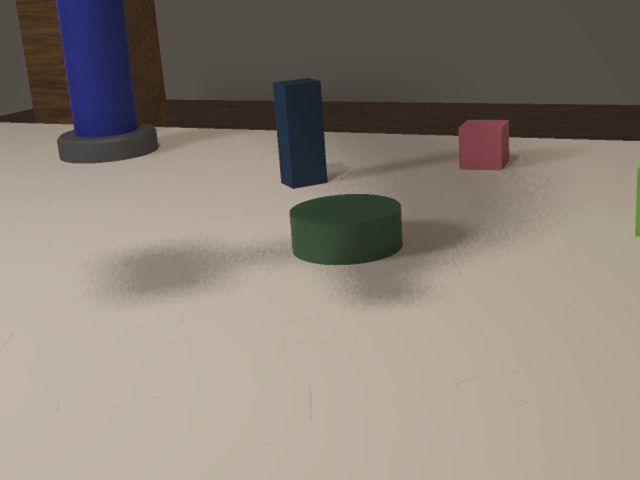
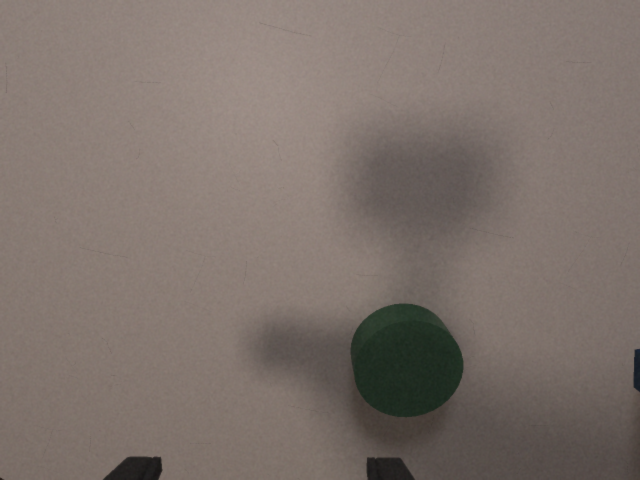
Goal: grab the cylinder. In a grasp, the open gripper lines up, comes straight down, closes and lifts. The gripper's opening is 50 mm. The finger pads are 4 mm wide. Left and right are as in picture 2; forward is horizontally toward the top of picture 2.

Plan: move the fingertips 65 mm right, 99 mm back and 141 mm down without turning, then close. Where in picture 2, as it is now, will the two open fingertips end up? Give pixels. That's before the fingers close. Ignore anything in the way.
(357, 417) and (436, 417)

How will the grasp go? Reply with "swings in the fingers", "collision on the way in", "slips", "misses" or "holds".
misses

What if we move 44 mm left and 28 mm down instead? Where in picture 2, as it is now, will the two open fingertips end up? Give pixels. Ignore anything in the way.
(49, 393) and (213, 394)

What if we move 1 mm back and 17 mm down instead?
(182, 418) and (358, 419)
